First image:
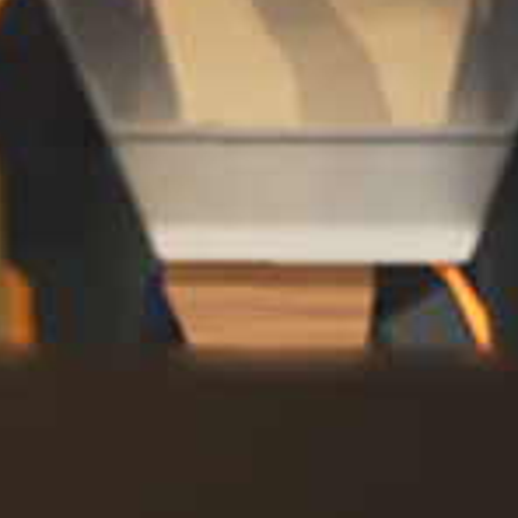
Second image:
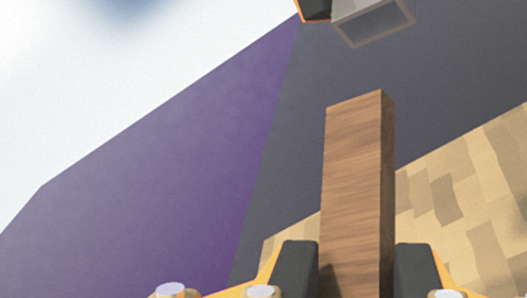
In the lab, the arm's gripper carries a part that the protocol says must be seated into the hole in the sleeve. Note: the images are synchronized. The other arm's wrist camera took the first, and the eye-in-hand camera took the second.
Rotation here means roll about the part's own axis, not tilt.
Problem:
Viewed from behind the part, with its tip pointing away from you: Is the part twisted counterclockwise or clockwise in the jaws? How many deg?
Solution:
Counterclockwise, 32°
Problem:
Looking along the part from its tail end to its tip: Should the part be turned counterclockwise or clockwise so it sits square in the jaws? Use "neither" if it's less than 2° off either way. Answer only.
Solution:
Clockwise
